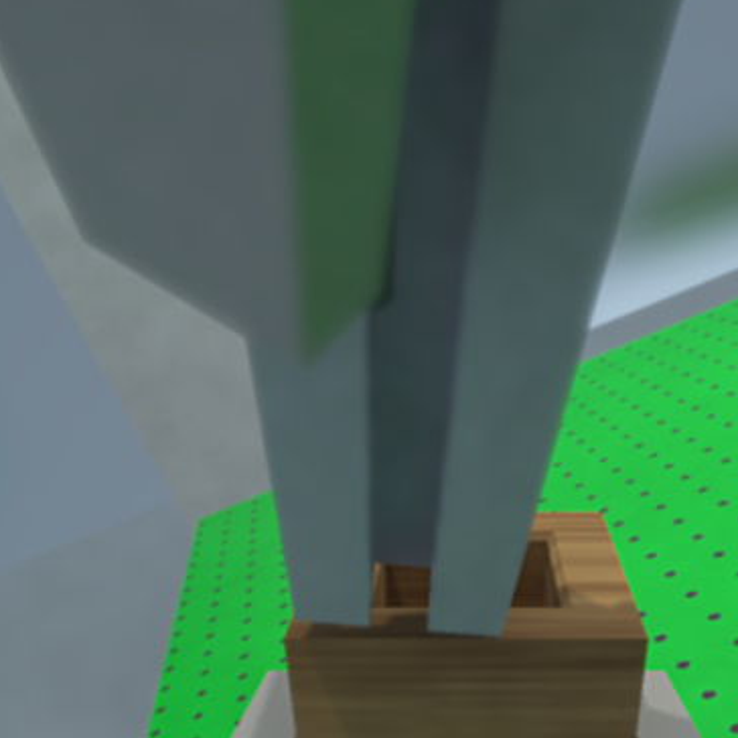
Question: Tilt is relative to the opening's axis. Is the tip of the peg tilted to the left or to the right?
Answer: The tip is tilted to the left.
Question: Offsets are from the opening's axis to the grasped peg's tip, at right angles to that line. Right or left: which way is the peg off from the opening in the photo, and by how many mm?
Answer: Left, 6 mm
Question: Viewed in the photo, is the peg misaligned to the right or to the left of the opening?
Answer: Left
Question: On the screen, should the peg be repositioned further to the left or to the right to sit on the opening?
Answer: It should be repositioned further to the right.
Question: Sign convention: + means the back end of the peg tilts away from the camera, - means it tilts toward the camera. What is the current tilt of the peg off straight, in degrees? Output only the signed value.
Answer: -35
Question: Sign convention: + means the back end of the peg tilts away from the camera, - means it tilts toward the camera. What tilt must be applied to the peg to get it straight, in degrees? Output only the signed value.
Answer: +35
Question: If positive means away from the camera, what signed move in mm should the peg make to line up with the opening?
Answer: +9 mm
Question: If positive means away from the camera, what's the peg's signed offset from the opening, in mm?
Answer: -9 mm
